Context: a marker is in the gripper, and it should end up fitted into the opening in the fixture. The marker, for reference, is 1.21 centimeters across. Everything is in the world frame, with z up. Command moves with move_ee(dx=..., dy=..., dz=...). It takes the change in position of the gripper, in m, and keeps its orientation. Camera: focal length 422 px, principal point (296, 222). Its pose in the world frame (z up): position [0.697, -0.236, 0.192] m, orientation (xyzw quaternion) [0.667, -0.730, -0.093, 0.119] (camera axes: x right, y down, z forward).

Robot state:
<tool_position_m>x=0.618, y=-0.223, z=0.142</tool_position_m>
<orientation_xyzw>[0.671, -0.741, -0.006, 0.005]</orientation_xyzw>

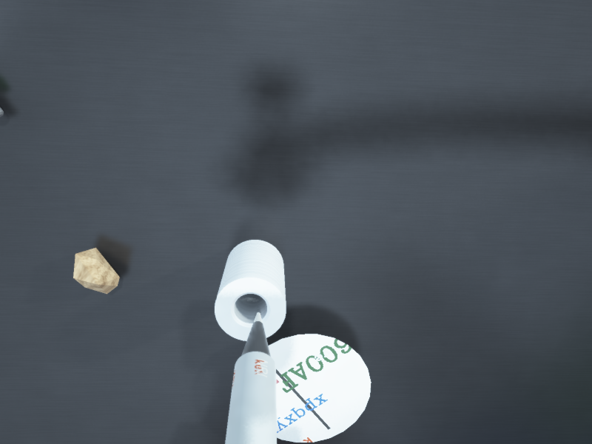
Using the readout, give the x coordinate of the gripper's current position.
0.618 m
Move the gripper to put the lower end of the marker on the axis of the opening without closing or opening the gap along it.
move_ee(dx=-0.010, dy=0.005, dz=0.000)
